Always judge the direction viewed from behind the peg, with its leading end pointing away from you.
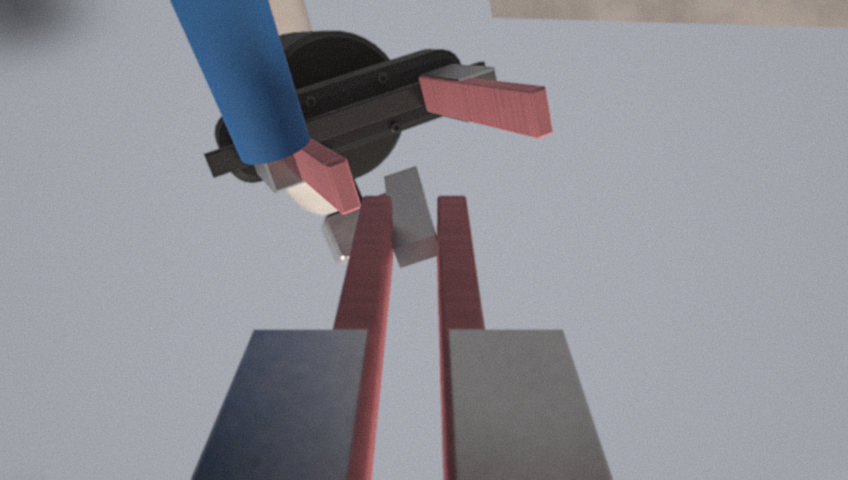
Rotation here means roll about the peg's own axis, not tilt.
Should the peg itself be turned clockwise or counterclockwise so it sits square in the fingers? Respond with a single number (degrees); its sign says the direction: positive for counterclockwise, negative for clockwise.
-17.5

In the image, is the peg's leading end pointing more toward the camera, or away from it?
away
